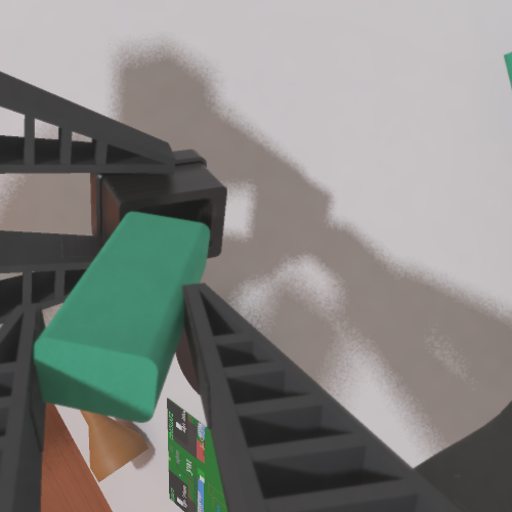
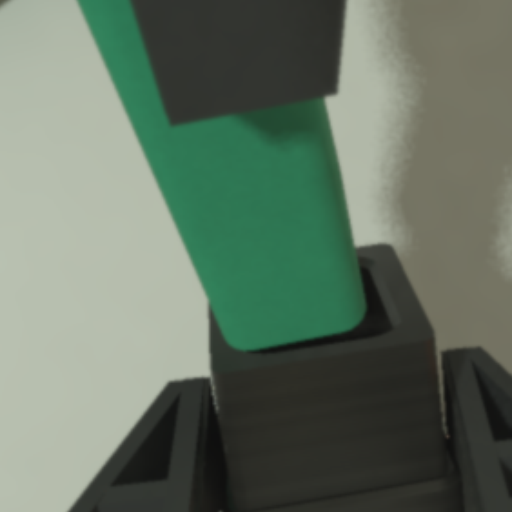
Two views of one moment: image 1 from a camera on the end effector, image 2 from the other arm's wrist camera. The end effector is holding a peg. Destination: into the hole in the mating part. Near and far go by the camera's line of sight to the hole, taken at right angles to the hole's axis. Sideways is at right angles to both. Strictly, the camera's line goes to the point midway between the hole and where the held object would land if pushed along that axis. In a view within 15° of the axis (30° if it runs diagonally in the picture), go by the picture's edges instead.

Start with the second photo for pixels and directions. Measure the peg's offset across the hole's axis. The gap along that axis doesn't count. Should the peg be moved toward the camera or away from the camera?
away from the camera

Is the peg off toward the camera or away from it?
toward

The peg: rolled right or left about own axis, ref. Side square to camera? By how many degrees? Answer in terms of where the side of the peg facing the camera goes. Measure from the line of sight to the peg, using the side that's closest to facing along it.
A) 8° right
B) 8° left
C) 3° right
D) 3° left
B

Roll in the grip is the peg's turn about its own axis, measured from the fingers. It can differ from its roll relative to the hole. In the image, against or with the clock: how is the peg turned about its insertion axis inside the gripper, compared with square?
with the clock

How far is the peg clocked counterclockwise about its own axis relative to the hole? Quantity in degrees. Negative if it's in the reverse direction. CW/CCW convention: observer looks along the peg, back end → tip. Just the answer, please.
-3

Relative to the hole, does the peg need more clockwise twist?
No.

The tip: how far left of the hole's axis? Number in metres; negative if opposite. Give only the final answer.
0.002

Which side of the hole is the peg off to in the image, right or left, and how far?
Left, 2 mm

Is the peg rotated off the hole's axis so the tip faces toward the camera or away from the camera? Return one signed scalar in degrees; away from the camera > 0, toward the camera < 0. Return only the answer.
34

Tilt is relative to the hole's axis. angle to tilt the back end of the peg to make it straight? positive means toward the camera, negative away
-34°

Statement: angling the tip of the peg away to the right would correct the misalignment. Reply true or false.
false

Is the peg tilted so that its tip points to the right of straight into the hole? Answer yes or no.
yes
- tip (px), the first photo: (165, 242)
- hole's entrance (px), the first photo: (173, 230)
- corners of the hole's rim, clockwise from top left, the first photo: (132, 212), (214, 199), (210, 247), (132, 261)
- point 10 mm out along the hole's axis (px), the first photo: (187, 248)
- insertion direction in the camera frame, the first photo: [-0.37, -0.51, 0.78]
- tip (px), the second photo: (284, 249)
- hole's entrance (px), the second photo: (311, 300)
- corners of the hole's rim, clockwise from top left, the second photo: (237, 274), (365, 255), (396, 330), (245, 354)
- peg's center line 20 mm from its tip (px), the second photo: (245, 125)
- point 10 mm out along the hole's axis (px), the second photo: (299, 218)
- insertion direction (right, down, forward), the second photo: [0.09, 0.92, 0.37]
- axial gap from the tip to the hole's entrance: 0.009 m
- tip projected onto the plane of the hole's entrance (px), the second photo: (295, 323)
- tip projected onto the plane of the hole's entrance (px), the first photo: (153, 227)
